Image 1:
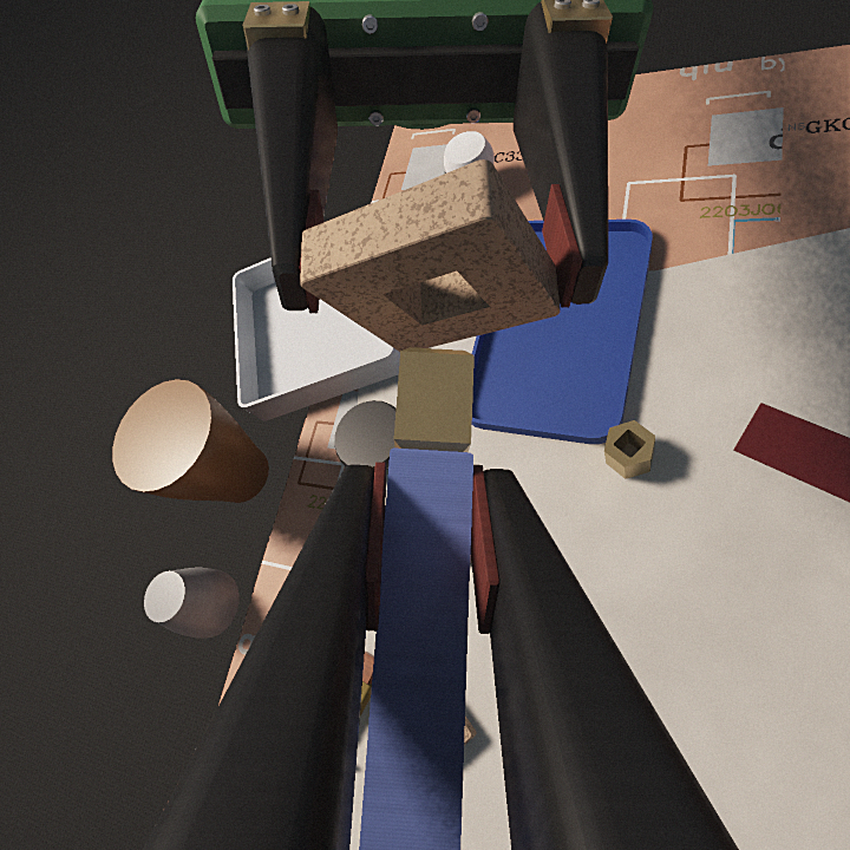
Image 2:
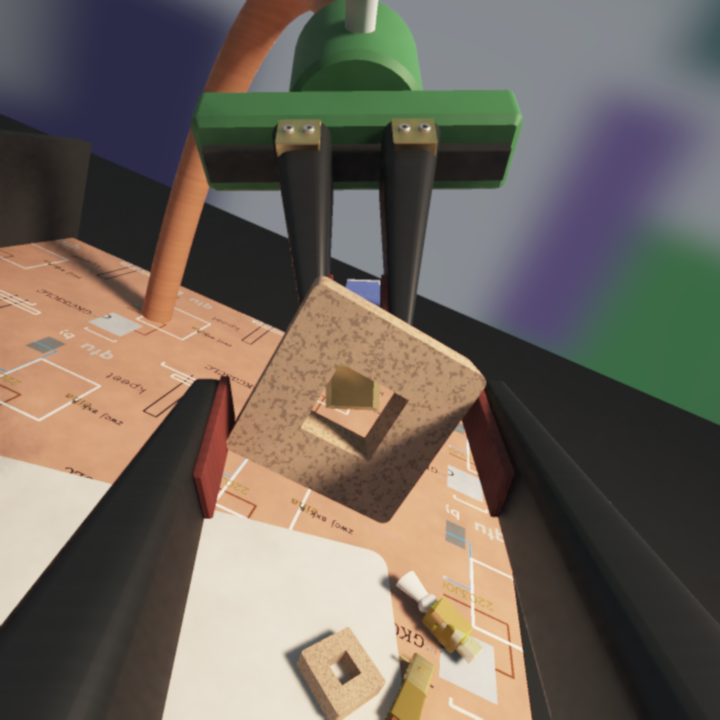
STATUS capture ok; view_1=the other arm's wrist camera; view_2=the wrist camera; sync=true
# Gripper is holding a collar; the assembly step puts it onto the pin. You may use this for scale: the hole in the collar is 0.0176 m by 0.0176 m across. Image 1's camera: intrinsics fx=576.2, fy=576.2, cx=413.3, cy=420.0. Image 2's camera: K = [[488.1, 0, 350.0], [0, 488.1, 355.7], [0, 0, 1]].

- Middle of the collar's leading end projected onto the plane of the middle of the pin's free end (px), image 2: (354, 375)
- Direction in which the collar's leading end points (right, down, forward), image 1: [0.02, 0.96, -0.29]
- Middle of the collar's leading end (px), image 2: (352, 393)
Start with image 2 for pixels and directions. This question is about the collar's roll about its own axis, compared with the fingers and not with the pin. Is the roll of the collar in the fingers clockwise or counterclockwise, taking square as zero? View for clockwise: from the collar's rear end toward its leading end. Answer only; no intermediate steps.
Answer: Clockwise
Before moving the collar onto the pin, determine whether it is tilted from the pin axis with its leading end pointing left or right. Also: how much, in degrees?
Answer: Left, 5°
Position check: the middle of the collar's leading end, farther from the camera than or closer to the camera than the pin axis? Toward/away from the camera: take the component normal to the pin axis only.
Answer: Closer
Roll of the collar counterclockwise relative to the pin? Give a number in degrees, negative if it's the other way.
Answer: -29
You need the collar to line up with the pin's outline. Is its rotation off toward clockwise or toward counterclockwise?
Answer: It's off toward clockwise.
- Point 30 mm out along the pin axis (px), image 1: (442, 242)
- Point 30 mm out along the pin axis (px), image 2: (346, 439)
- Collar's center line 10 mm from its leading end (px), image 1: (436, 260)
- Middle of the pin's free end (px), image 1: (436, 359)
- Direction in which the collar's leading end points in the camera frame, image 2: [-0.04, -0.30, 0.95]
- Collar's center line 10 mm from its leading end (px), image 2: (354, 410)
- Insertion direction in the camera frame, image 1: [-0.06, 0.95, -0.30]
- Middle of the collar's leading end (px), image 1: (437, 300)
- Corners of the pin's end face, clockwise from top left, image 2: (331, 366), (374, 367), (372, 407), (331, 405)
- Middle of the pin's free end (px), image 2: (352, 387)
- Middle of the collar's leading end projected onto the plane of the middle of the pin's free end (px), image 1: (434, 353)
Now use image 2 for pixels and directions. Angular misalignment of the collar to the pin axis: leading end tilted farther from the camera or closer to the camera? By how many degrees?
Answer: Farther, 1°
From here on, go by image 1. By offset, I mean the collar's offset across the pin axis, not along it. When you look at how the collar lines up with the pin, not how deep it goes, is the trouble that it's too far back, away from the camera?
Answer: No
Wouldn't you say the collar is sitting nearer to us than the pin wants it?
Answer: Yes
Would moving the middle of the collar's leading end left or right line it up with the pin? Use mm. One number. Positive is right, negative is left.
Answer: 0.4
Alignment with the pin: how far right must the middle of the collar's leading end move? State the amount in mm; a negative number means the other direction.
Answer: 0.4
